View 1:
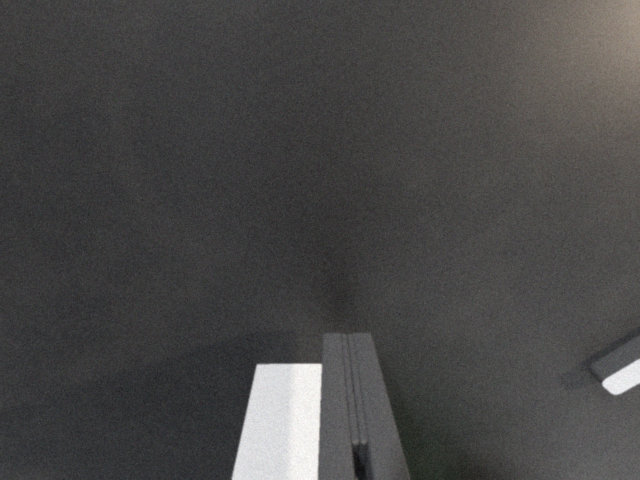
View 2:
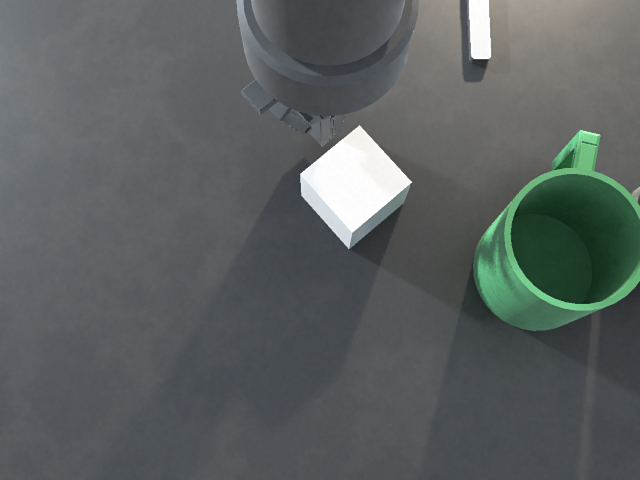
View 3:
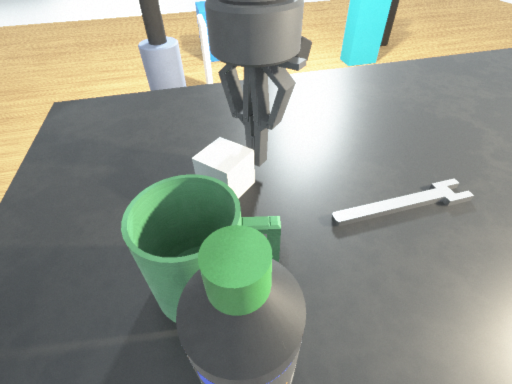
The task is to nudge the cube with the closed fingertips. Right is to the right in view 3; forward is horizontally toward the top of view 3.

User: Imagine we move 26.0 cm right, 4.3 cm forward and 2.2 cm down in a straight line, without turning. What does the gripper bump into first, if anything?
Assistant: The table
